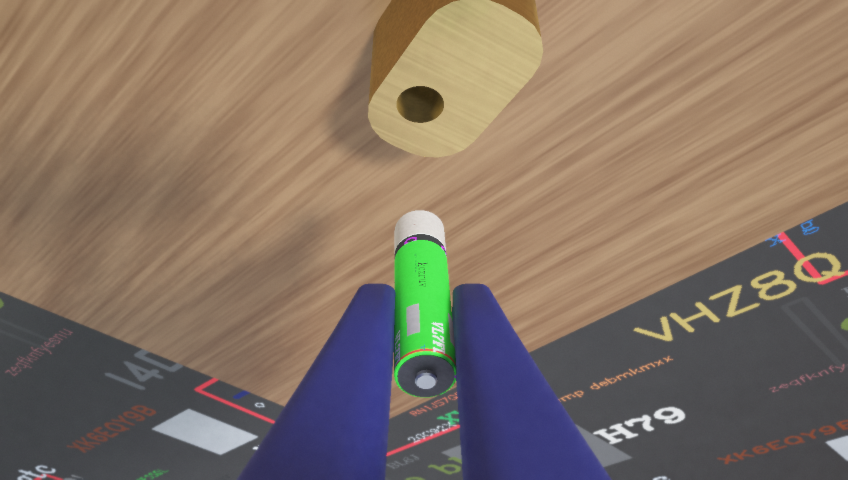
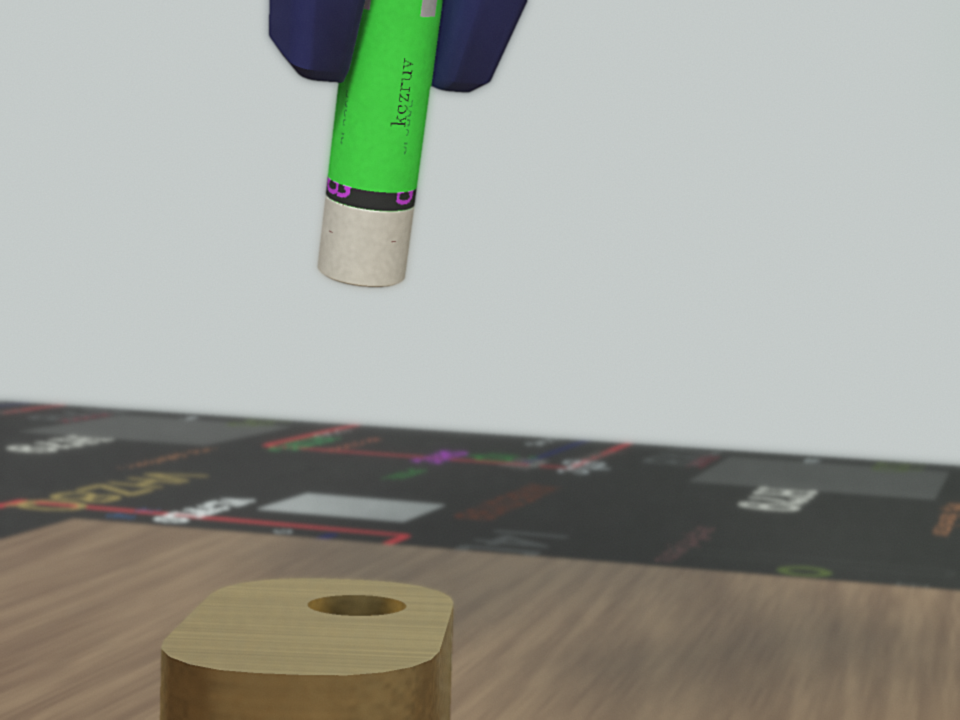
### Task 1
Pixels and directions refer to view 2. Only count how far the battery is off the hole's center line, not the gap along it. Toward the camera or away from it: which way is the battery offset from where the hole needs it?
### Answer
Away

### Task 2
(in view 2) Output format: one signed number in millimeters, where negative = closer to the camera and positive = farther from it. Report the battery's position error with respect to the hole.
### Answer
1.3

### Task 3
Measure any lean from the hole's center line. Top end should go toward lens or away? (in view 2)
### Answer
away

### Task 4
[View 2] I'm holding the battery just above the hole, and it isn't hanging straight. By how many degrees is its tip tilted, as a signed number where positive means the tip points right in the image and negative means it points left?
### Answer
-5.3°
